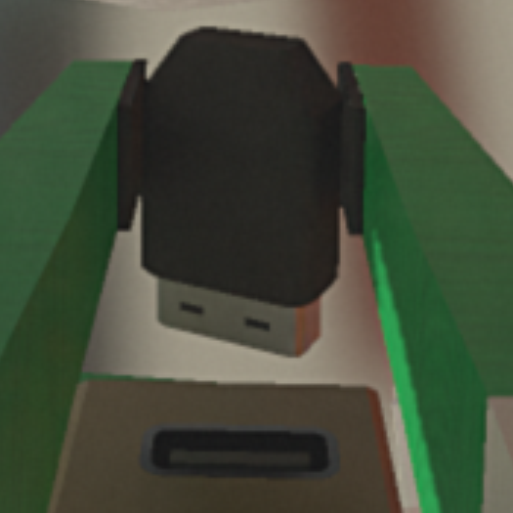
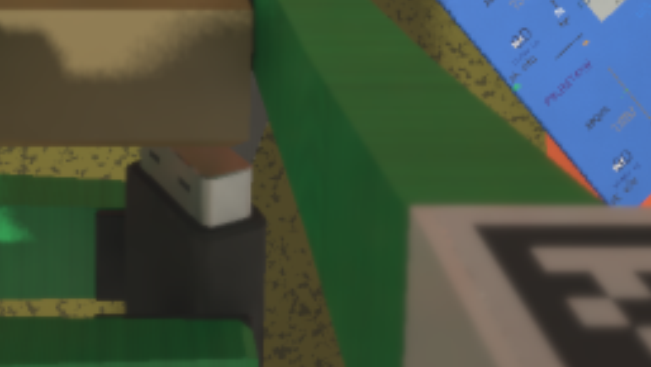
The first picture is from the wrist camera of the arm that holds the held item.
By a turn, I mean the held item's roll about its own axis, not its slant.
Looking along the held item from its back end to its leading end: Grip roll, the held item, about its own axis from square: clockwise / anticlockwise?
Clockwise
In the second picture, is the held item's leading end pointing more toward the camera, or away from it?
Toward
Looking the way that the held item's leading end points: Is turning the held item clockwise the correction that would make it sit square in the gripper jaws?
No
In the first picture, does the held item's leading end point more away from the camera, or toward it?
Away
